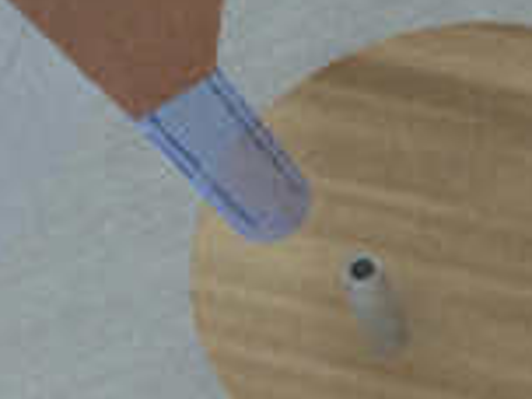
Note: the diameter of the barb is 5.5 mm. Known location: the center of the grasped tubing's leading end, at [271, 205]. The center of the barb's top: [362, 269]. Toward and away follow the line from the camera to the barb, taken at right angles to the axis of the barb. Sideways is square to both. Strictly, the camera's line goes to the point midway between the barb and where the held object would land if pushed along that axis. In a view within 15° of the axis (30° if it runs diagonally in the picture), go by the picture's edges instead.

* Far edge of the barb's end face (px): [355, 254]
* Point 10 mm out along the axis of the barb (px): [344, 222]
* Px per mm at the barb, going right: 9.2
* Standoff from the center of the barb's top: 0.020 m
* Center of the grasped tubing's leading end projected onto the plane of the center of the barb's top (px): [314, 302]
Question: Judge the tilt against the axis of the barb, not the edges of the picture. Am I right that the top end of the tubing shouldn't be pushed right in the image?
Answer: No
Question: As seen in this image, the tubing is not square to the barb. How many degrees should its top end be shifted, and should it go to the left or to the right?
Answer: 9 degrees, to the right
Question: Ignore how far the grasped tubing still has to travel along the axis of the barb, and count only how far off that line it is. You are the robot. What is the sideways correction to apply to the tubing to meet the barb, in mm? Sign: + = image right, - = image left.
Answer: +6 mm
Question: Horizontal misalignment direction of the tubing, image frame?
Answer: left
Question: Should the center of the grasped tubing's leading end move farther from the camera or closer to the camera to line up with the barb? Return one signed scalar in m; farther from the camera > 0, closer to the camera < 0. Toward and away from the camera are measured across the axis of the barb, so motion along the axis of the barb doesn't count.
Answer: 0.002
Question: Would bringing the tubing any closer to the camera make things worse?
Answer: Yes
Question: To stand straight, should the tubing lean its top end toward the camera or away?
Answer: away
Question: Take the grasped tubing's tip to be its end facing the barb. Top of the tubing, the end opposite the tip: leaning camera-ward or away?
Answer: Camera-ward
